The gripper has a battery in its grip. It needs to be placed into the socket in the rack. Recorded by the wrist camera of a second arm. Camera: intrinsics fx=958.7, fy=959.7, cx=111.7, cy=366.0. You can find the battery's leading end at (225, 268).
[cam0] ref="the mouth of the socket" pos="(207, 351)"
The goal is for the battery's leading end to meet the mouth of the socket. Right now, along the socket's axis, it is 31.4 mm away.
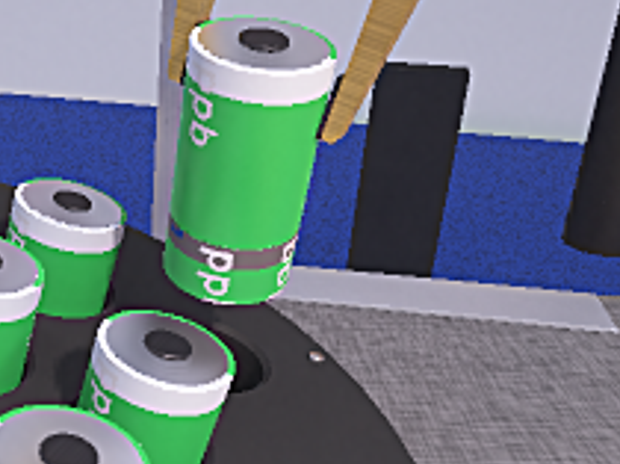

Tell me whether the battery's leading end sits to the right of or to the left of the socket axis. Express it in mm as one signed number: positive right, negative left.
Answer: -2.8

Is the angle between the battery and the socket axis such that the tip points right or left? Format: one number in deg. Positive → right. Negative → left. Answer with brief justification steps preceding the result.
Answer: Tip at (225, 268)
50 mm back along its center line: (255, 89)
If it were straight, that would be at (288, 85)
The difference has a component of 29.6 px left
At about 4.28 px/mm, that's 29.6 / 4.28 = 6.9 mm
Its tail end leans asin(6.9 / 50) = 8° that way, so its tip points right
Final answer: 8

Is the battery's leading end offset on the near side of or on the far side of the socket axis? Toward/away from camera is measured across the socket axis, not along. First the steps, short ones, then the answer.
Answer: Tip at (225, 268), socket at (207, 351)
Gap along the axis ≈ 31.4 mm
Pushed straight in, it lands at (191, 365)
Its miss has a component of 17.6 px to the near side
Scale that way ≈ 1.76 px/mm
Offset = 17.6 / 1.76 = 10.0 mm
Final answer: near side

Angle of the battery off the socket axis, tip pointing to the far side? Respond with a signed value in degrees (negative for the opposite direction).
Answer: 9

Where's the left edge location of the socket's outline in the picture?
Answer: (149, 331)

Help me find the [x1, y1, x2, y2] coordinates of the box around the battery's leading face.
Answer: [163, 235, 287, 305]

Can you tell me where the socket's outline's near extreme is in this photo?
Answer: (196, 382)

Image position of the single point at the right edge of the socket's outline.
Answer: (265, 372)

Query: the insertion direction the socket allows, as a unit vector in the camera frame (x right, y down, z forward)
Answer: [-0.24, 0.81, 0.53]

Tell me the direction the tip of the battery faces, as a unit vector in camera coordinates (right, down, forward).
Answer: [-0.06, 0.76, 0.64]

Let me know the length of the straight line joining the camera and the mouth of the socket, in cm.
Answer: 28.0 cm
